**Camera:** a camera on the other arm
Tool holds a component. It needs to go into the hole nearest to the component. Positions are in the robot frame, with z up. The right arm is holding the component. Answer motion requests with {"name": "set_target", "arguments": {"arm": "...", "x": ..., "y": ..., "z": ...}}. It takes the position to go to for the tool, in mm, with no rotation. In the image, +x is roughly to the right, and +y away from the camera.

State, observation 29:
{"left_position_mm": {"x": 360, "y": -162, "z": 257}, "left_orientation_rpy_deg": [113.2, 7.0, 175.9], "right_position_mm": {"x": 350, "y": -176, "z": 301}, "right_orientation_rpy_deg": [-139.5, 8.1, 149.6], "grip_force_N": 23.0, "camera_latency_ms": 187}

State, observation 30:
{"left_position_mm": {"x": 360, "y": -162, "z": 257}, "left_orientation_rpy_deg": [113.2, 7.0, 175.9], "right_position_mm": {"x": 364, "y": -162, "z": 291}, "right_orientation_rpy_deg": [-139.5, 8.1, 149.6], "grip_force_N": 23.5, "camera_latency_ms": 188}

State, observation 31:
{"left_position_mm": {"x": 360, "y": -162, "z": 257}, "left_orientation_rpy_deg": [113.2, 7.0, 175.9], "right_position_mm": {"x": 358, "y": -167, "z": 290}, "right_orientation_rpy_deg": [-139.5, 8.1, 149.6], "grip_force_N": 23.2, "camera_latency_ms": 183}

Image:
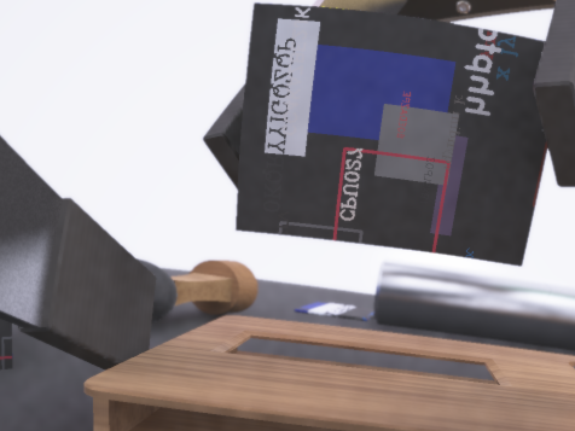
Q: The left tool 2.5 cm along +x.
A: {"name": "set_target", "arguments": {"arm": "left", "x": 385, "y": -162, "z": 257}}
